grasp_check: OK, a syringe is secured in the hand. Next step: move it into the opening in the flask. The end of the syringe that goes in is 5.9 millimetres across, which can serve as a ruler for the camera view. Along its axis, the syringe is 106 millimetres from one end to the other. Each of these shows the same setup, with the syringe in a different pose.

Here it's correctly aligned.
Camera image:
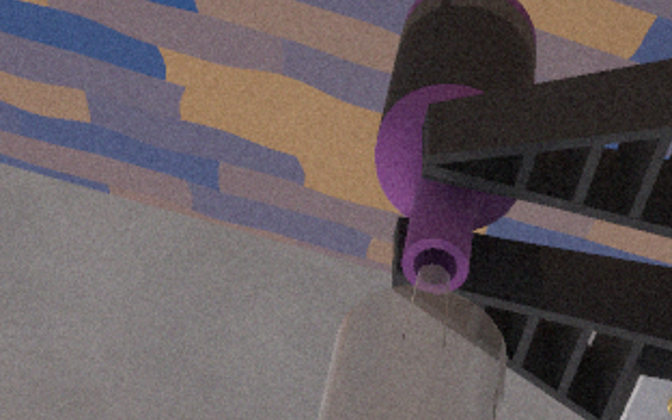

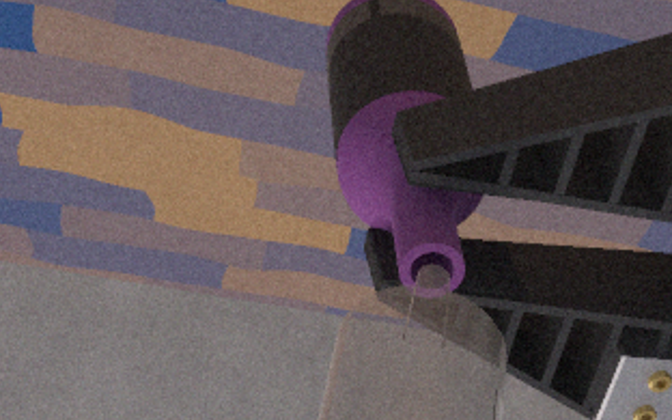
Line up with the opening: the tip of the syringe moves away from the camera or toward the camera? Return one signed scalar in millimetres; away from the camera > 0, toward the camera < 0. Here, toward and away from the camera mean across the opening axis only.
1.4
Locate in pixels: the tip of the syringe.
(433, 277)
